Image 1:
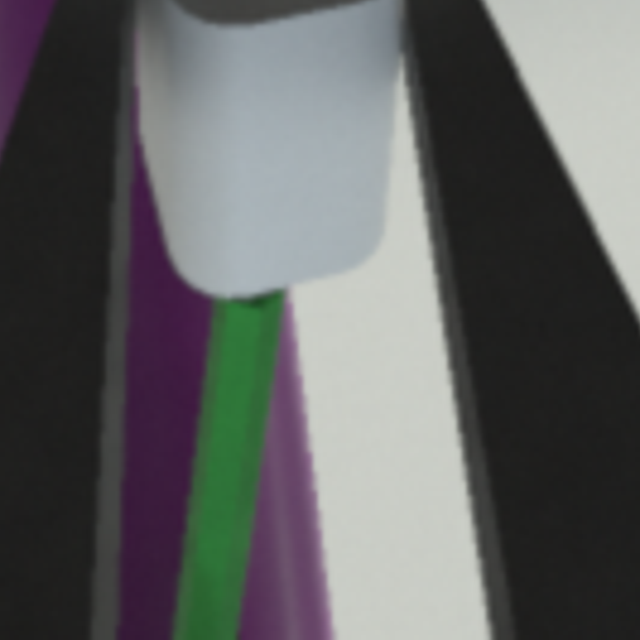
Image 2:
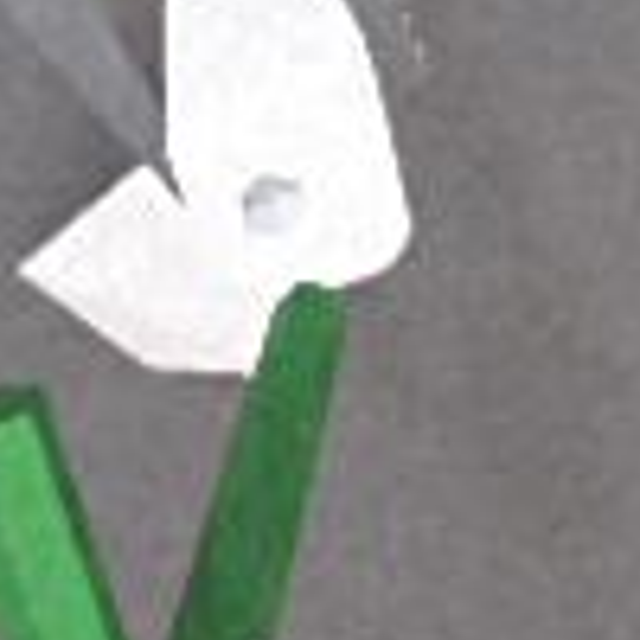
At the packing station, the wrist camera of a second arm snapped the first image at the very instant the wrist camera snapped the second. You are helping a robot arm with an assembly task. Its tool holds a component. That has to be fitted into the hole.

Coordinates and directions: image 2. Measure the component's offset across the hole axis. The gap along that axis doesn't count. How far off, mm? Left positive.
-2.1 mm

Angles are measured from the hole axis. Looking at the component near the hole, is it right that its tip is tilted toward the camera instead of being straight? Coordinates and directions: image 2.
No

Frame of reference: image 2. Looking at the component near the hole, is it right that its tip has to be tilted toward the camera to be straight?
Yes

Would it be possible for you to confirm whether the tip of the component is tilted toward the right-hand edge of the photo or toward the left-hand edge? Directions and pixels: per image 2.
It is tilted toward the right-hand edge.

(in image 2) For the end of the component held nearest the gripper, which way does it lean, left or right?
left

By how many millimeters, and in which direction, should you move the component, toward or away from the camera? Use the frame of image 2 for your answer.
1.1 mm toward the camera

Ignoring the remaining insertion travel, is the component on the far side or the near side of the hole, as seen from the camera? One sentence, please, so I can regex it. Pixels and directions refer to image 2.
It is on the far side.
